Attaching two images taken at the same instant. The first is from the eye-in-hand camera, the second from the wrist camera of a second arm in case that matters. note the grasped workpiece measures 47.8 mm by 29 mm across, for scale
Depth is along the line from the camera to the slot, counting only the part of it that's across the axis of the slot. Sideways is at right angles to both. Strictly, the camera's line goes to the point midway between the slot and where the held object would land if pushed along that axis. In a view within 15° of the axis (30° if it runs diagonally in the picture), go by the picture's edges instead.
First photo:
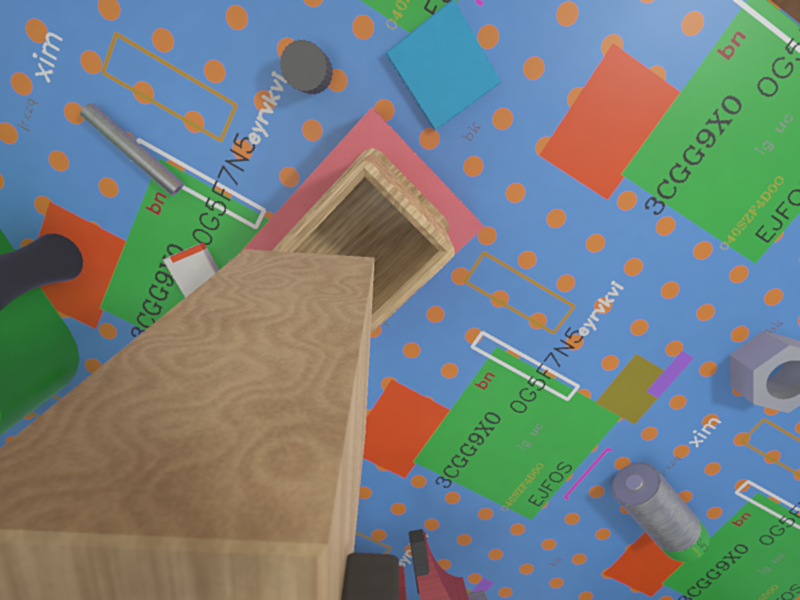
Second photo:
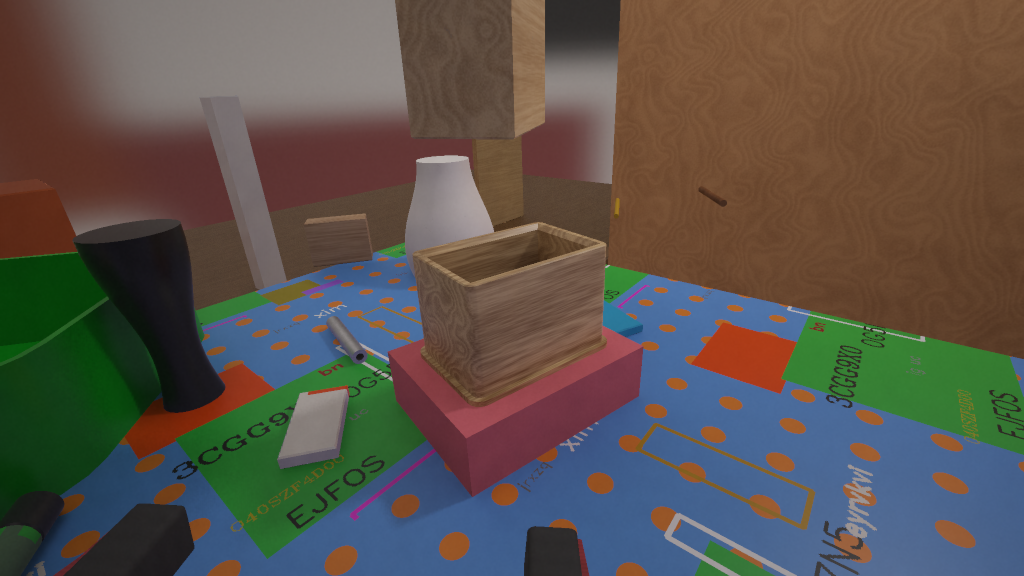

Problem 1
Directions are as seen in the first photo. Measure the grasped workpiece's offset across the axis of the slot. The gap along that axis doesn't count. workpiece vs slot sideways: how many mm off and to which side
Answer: 1 mm, left
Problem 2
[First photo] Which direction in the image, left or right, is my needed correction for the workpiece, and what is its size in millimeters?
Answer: Right, 1 mm
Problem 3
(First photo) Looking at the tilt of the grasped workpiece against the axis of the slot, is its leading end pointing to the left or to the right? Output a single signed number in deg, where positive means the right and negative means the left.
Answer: -1
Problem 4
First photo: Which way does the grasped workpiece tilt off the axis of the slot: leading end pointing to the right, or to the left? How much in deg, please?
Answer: left, 1°
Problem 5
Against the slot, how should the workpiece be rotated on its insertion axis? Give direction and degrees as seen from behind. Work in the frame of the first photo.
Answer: Clockwise 41°
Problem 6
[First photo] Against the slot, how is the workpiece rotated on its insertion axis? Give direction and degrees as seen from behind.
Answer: Anticlockwise 41°
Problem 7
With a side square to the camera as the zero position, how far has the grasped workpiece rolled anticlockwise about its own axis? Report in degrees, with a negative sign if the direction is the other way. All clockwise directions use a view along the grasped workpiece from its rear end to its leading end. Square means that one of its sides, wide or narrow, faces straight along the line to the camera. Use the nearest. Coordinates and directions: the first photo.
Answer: +19
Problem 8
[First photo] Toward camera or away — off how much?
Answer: 8 mm away from the camera.
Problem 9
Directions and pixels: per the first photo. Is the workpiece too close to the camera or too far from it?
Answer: Too far
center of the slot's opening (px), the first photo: [346, 272]
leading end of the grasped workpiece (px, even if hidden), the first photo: [310, 347]
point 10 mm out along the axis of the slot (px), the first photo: [342, 281]
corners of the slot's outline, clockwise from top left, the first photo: [364, 177], [439, 252], [330, 356], [255, 292]
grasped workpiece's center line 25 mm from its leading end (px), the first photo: [288, 404]
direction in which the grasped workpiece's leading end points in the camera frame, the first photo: [-0.01, -0.35, 0.94]
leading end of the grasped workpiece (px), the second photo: [487, 130]
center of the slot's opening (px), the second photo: [510, 247]
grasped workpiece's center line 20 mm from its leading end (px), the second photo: [483, 59]
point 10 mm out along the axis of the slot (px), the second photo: [509, 221]
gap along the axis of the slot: 41 mm
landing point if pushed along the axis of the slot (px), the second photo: [494, 254]
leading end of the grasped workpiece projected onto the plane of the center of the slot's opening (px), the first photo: [333, 293]
